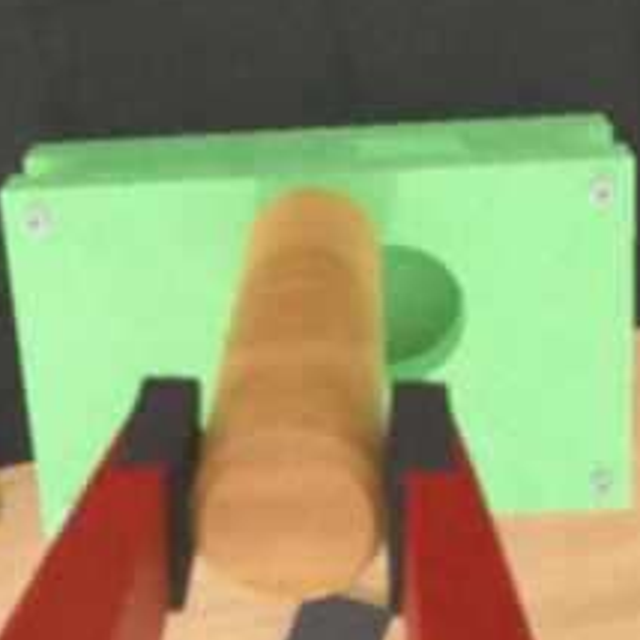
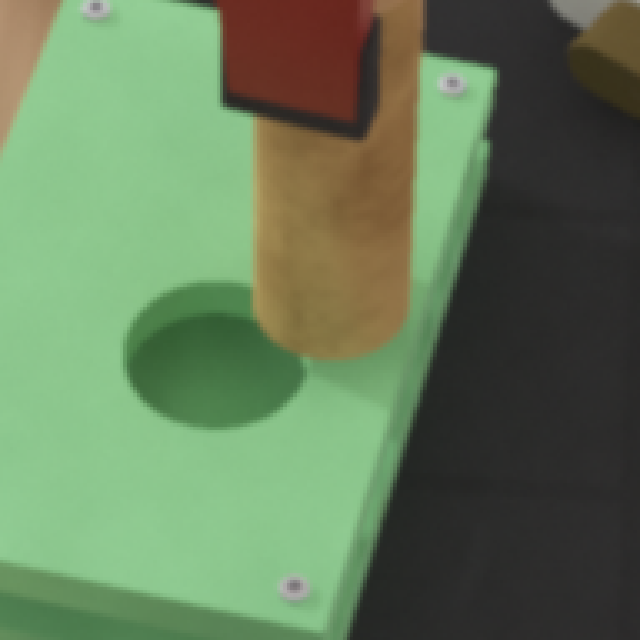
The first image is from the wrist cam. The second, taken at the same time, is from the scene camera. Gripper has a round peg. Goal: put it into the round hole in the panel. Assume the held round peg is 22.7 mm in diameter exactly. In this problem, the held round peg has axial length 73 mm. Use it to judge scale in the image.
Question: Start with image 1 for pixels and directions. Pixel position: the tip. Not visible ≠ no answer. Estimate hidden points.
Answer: (313, 247)
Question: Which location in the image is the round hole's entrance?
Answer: (388, 316)
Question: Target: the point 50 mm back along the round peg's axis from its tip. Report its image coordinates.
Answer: (298, 411)
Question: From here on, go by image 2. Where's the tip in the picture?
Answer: (331, 307)
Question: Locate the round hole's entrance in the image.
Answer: (216, 354)
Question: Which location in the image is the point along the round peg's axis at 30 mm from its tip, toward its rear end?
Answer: (334, 168)
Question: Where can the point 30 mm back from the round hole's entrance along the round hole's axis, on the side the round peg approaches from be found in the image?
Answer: (218, 222)
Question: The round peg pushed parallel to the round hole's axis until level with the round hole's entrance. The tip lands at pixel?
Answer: (331, 310)
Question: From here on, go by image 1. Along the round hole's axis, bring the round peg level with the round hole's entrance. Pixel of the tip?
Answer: (313, 245)
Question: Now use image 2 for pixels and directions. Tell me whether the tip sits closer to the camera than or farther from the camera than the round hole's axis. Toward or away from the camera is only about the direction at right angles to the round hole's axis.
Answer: Farther
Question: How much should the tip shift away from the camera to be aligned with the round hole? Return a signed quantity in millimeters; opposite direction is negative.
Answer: -8.6
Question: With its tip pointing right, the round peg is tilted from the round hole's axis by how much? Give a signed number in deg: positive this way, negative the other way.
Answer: 1
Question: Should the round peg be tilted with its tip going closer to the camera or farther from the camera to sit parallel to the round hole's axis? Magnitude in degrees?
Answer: Farther, 2°
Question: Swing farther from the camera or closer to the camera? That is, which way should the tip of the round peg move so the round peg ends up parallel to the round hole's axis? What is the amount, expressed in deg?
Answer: Farther, 2°
